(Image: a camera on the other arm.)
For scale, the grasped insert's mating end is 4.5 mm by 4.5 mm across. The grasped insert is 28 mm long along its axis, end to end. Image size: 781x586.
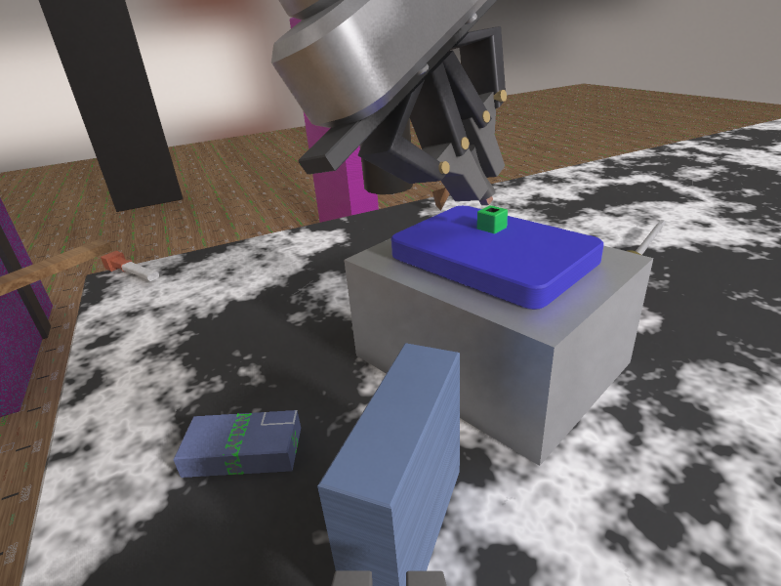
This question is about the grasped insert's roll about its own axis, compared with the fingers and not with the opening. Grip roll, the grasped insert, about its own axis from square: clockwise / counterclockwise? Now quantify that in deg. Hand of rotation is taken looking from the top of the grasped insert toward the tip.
Unclear from this view: somewhere between 29° clockwise and 17° counterclockwise. I'd look again from closer, or from another side.
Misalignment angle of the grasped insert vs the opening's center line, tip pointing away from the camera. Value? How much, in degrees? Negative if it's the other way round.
14
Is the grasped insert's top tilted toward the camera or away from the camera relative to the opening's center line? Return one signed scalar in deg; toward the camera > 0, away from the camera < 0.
14
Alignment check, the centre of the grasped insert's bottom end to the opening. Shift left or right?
Right
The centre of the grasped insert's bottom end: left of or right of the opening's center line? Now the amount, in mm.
2 mm left
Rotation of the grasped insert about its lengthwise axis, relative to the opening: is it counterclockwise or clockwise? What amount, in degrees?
Unclear from this view: somewhere between 28° clockwise and 19° counterclockwise. I'd look again from closer, or from another side.
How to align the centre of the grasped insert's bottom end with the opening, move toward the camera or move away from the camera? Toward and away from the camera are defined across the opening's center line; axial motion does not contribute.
Away
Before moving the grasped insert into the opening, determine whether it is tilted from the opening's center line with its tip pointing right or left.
Right
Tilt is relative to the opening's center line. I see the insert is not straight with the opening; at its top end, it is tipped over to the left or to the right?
It is tipped to the left.
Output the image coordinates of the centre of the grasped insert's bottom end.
[487, 202]
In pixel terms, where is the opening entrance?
[492, 210]
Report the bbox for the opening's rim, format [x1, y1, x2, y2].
[484, 207, 500, 212]
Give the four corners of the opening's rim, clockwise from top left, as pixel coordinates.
[484, 210], [491, 207], [500, 209], [493, 212]
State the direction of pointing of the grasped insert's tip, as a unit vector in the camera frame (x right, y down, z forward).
[0.49, 0.68, 0.55]
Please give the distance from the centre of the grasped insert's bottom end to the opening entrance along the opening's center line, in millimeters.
5
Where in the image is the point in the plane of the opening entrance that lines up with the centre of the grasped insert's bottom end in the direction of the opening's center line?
[487, 212]
